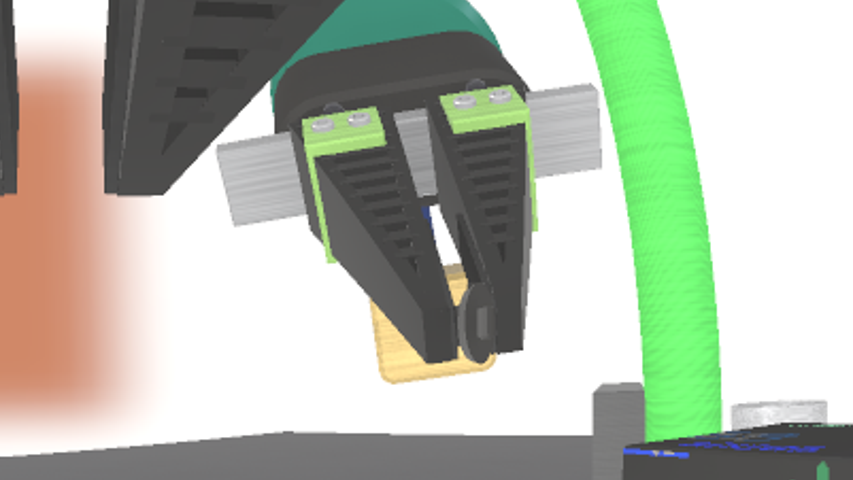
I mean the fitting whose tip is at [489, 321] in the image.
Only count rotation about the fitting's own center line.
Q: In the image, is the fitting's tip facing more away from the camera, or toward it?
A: Toward
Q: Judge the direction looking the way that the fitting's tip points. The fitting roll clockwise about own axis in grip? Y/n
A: No
